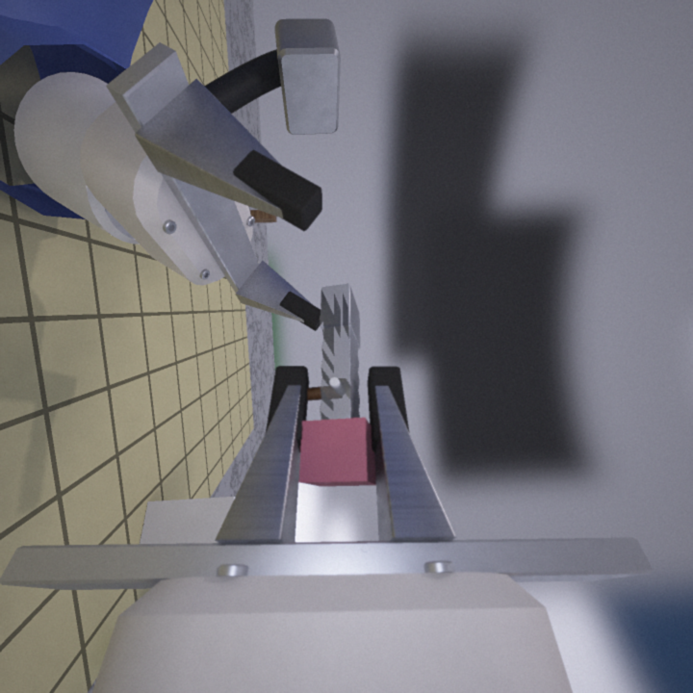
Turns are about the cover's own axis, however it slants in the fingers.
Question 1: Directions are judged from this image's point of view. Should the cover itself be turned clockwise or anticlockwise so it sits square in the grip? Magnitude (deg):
Clockwise, 14 deg
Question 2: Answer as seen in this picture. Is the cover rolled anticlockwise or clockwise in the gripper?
Anticlockwise
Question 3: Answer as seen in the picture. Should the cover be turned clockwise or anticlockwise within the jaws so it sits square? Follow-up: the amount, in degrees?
Clockwise, 14 deg
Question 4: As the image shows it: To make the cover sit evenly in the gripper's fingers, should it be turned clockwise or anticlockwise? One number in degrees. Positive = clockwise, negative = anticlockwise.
14
